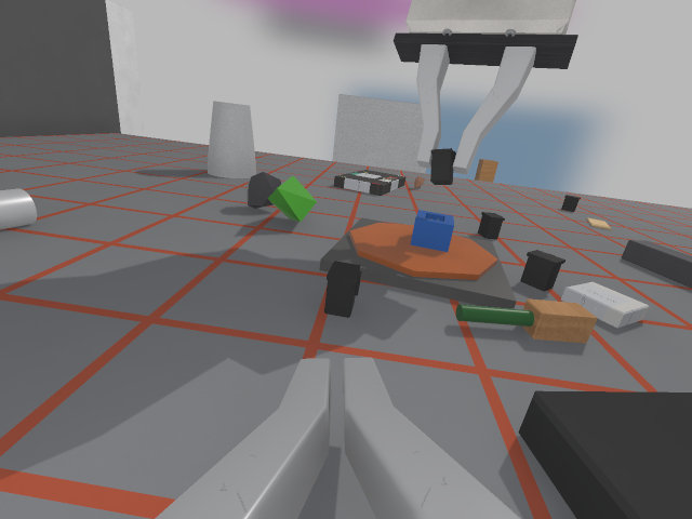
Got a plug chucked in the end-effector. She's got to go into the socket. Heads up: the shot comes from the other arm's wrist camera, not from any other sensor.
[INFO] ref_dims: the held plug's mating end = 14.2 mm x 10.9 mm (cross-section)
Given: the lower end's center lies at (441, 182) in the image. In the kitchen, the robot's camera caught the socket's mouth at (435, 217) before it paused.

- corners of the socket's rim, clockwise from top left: (426, 212), (444, 216), (444, 221), (425, 218)
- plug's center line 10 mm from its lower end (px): (442, 165)
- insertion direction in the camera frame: [-0.12, 0.92, 0.37]
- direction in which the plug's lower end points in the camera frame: [-0.05, 1.00, 0.05]
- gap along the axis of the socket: 20.4 mm
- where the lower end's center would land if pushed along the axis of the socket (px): (434, 216)
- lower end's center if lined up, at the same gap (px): (442, 183)
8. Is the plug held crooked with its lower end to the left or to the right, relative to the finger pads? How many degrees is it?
12° right
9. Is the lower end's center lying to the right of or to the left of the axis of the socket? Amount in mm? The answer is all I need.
0.6 mm left
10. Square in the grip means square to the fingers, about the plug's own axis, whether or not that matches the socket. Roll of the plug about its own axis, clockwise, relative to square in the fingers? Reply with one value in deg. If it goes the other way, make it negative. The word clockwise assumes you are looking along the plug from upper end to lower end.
-1
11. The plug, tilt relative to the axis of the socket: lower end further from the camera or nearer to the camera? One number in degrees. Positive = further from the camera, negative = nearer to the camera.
-18
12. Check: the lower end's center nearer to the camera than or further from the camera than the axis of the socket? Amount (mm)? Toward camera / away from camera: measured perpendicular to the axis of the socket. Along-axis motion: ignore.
Hard to tell from this view: probably between 7.0 mm nearer and 5.0 mm further. A closer look or another angle would help.
